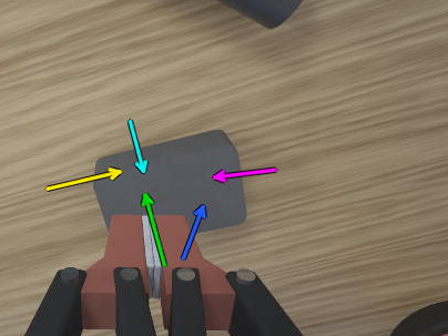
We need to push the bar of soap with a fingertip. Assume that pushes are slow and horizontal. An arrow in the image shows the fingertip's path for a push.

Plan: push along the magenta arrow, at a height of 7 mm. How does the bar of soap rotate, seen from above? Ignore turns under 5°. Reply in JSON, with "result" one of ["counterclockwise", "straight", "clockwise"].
{"result": "straight"}
